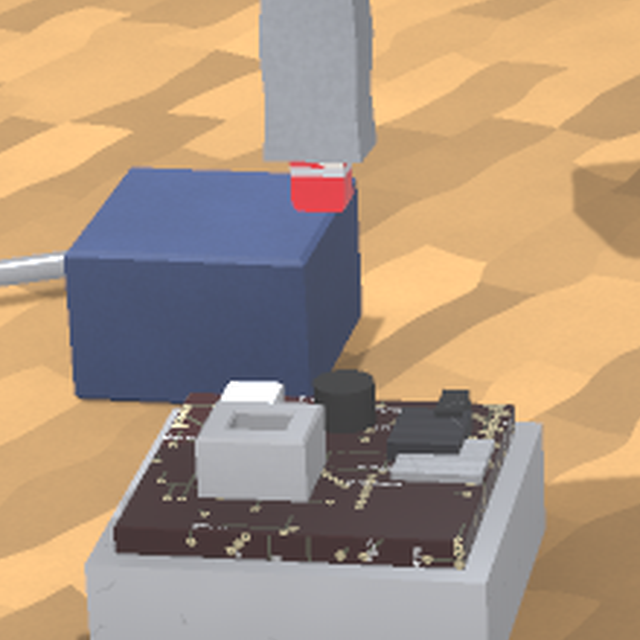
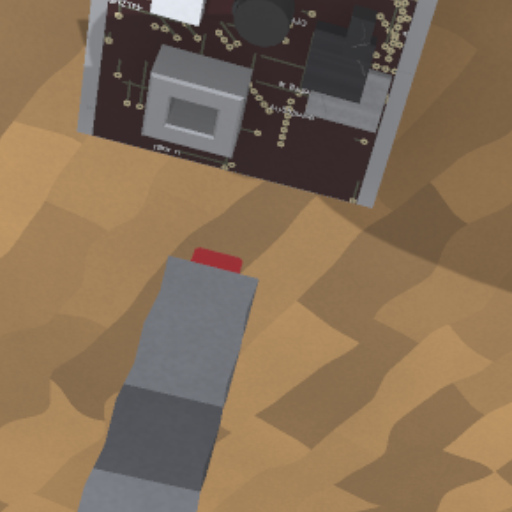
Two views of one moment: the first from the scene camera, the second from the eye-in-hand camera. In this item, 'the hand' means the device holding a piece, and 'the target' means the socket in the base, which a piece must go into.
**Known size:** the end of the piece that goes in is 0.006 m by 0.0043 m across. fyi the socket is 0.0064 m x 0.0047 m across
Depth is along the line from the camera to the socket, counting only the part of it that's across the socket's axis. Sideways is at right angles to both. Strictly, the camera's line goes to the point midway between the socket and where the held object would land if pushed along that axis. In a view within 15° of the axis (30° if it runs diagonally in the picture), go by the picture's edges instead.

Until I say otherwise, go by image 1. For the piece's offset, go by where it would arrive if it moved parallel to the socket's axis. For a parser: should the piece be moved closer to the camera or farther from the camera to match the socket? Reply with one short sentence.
It should be moved farther from the camera.
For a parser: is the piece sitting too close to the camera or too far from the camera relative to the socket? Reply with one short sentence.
It is too close to the camera.
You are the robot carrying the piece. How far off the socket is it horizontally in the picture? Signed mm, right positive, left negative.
+8.3 mm
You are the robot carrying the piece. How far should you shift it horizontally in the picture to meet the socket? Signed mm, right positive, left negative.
-8.3 mm
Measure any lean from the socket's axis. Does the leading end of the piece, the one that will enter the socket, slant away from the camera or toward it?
toward
